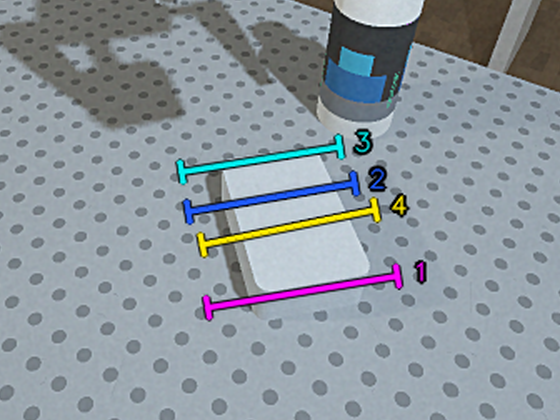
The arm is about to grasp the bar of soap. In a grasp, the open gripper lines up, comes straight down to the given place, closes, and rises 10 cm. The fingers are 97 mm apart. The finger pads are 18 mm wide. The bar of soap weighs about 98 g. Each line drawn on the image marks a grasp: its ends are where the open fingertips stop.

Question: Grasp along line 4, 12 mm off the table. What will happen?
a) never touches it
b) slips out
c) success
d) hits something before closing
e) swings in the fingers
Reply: c
